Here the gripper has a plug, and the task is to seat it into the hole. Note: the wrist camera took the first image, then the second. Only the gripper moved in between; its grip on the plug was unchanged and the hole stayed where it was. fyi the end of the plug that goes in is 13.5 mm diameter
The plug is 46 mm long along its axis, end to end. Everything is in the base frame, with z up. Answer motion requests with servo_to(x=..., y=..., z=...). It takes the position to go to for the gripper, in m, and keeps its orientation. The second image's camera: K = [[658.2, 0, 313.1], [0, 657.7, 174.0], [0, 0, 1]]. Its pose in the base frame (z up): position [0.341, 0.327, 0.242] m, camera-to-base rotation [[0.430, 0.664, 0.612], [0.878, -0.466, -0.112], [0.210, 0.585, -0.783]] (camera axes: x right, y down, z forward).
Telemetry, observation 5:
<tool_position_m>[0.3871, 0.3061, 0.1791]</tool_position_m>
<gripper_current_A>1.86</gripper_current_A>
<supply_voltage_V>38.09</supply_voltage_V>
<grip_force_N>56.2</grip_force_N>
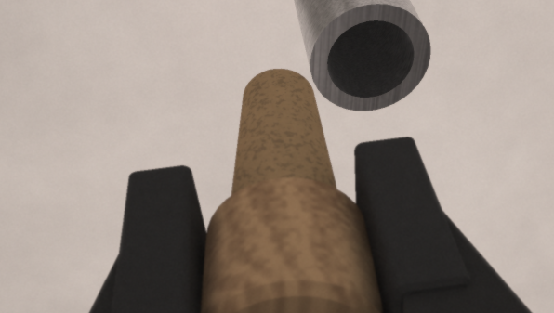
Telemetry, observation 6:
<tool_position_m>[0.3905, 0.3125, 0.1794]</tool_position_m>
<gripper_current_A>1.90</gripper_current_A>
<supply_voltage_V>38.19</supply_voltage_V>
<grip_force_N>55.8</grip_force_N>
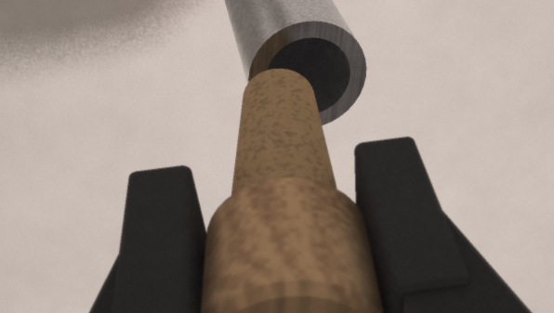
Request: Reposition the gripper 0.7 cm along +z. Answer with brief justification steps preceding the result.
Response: Now at [0.3905, 0.3125, 0.1794]
Move by [0.0000, 0.0000, 0.0070]
x: 0.3905 + 0.0000 = 0.3905
y: 0.3125 + 0.0000 = 0.3125
z: 0.1794 + 0.0070 = 0.1864
=> servo_to(x=0.3905, y=0.3125, z=0.1864)
